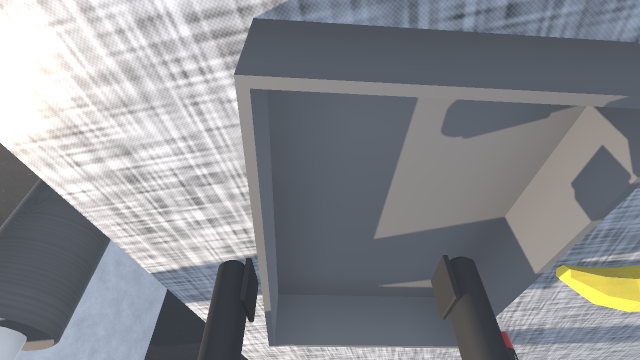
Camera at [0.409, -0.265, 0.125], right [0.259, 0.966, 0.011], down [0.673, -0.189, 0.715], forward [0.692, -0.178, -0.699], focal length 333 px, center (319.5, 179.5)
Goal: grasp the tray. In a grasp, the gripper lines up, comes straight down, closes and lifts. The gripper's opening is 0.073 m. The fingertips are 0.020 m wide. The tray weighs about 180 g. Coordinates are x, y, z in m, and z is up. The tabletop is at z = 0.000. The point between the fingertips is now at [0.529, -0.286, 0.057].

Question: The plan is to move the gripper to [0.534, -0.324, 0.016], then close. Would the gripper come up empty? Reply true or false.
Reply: false

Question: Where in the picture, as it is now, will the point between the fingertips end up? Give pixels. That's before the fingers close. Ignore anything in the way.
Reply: [270, 212]
